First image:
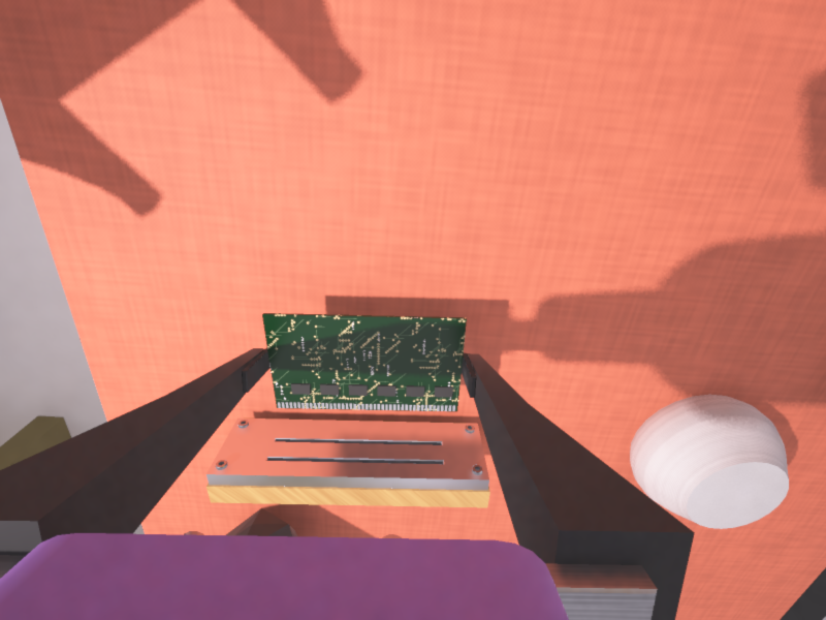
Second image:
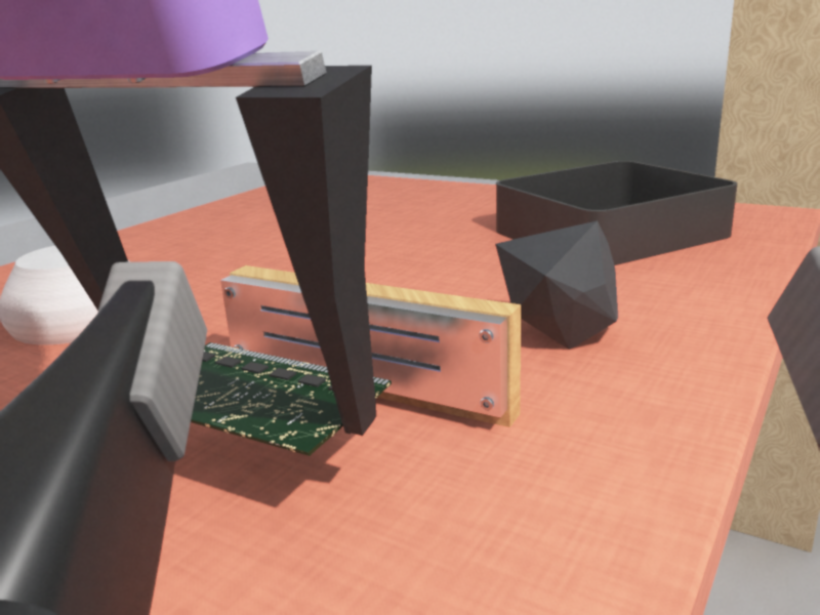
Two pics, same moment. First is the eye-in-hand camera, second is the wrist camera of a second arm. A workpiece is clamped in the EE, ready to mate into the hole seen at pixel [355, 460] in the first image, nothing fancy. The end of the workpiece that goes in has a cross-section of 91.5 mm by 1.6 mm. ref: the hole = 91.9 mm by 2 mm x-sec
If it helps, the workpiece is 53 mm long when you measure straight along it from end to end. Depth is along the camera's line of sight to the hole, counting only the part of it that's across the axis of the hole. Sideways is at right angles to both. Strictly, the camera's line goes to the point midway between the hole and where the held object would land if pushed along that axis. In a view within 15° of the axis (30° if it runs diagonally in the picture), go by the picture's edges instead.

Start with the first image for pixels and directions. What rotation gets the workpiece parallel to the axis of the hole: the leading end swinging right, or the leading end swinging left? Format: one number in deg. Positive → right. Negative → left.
0
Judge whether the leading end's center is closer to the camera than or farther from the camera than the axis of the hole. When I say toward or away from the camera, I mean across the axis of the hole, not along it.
farther
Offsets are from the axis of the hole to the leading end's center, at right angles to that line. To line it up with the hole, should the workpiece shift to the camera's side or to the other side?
the camera's side
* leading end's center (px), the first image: [367, 409]
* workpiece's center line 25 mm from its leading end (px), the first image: [366, 368]
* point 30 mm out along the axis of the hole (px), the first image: [353, 415]
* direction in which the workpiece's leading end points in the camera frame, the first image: [-0.03, 0.90, 0.44]
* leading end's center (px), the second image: [294, 361]
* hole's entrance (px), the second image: [343, 322]
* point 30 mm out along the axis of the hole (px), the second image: [301, 349]
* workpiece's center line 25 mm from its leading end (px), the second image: [254, 388]
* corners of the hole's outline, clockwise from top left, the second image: [263, 306], [434, 336], [434, 340], [264, 310]
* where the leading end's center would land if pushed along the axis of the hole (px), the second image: [333, 335]
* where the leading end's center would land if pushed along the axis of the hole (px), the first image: [368, 449]
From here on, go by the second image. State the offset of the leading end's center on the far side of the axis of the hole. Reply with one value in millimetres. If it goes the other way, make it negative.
9.2
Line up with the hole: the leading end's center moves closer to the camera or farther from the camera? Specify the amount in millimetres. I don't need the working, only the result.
9.2 mm closer
